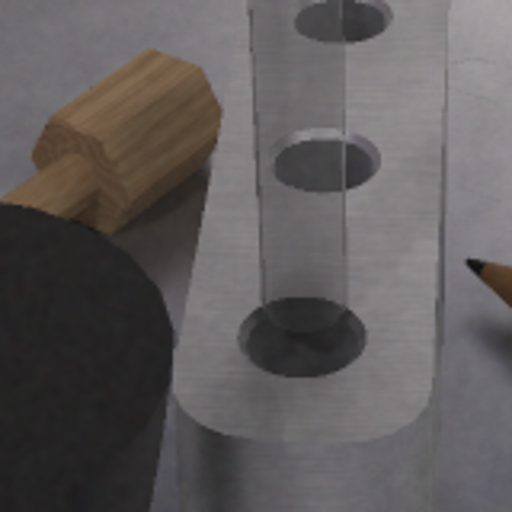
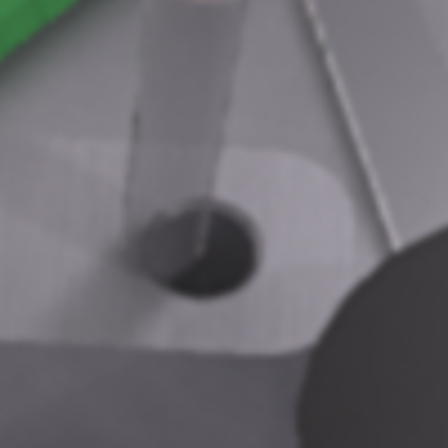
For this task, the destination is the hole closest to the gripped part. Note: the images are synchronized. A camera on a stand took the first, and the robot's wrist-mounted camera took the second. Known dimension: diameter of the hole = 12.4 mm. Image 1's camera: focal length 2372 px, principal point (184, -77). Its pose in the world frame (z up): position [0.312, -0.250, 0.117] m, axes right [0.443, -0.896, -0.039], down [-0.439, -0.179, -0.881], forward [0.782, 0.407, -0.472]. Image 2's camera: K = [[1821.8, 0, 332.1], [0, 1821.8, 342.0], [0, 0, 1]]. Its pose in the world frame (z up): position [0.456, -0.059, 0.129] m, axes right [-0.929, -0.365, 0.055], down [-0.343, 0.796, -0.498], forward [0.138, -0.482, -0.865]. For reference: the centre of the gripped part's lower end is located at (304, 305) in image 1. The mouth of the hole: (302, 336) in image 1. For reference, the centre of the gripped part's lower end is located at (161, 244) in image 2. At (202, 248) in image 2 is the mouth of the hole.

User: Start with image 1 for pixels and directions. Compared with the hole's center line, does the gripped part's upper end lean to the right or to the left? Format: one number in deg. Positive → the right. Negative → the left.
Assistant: 0
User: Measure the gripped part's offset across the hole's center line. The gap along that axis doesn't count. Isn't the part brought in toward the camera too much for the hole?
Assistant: No
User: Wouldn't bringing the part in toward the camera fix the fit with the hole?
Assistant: Yes
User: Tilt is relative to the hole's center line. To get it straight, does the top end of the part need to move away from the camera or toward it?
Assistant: Away
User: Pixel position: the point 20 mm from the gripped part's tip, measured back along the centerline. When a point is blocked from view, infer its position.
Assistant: (300, 168)
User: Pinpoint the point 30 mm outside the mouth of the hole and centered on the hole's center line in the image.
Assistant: (297, 107)
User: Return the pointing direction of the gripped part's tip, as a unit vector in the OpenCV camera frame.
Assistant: [0.05, 0.83, 0.56]
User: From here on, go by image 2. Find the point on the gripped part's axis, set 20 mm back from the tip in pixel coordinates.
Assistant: (176, 142)
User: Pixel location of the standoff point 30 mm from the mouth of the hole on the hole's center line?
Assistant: (200, 87)
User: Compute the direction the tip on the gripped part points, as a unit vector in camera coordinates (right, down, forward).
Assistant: [-0.16, 0.49, 0.86]
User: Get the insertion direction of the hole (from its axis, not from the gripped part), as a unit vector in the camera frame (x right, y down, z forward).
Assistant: [-0.06, 0.50, 0.87]
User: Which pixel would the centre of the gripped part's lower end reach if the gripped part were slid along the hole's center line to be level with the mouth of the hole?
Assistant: (161, 246)
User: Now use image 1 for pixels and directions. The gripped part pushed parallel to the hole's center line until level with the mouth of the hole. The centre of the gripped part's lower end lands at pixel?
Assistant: (304, 310)
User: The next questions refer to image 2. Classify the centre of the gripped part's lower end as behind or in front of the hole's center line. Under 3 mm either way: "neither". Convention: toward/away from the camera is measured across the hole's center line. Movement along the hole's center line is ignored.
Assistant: neither
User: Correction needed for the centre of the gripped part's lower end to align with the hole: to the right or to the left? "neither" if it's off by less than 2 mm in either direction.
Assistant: right
